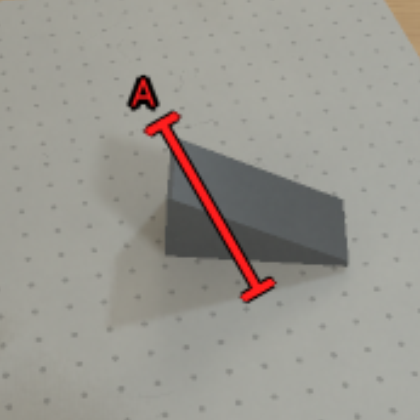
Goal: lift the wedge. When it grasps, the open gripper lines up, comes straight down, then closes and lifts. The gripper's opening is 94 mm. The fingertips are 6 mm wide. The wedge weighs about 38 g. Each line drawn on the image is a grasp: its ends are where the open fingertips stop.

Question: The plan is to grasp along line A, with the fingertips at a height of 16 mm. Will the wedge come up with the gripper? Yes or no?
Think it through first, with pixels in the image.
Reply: Open fingertips: [162, 123] and [258, 289]
Way in: clear.
The fingers overlap it by 15 mm from their tips.
Width at the pads: 38 mm
Once gripped, the pads press on it about 25° from head-on.
Weight: about 38 g
Center of mass: [233, 209], 12 mm horizontally from the middle of where it's gripped
The pads can hold that.
Answer: Yes
